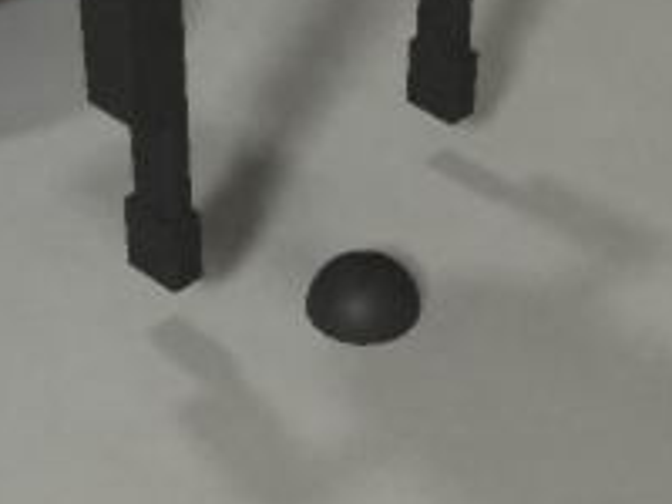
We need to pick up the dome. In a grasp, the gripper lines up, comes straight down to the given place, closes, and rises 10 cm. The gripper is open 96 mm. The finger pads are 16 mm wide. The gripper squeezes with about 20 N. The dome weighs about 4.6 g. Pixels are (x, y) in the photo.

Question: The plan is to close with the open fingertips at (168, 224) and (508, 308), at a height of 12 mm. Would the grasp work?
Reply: No
